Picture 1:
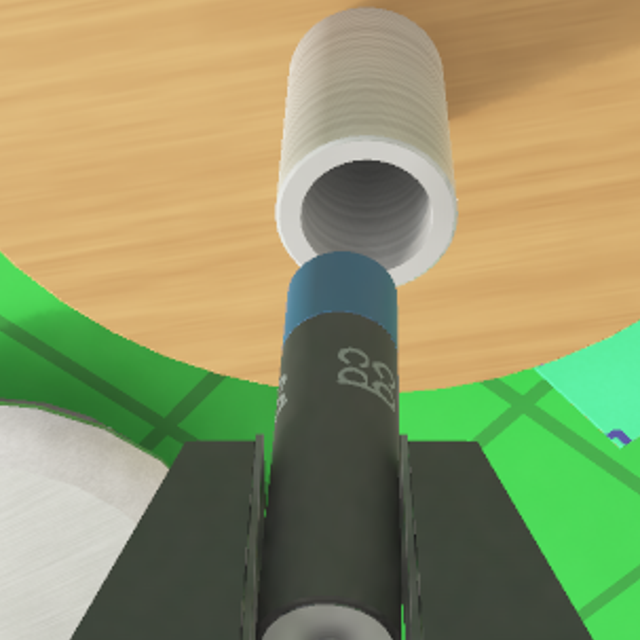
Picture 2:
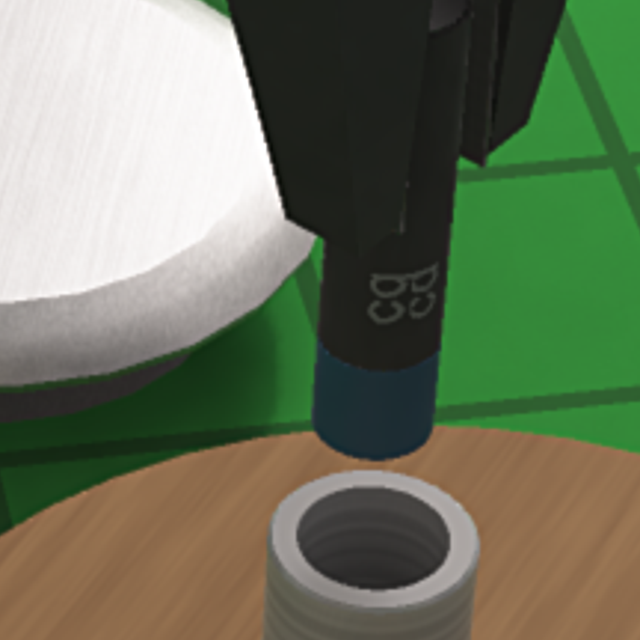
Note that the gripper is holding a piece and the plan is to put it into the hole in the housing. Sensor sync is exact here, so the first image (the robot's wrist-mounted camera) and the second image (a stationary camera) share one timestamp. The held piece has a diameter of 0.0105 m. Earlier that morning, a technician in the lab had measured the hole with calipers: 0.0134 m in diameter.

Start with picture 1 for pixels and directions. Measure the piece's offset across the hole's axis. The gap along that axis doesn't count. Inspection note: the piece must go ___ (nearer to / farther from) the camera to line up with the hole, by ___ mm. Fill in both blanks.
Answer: Nearer to, 2.7 mm

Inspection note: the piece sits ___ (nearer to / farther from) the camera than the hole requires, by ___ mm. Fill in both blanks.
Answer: Farther from, 2.7 mm

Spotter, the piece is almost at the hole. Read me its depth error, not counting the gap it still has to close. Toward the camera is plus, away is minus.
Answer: -2.7 mm

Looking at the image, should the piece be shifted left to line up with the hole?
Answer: No
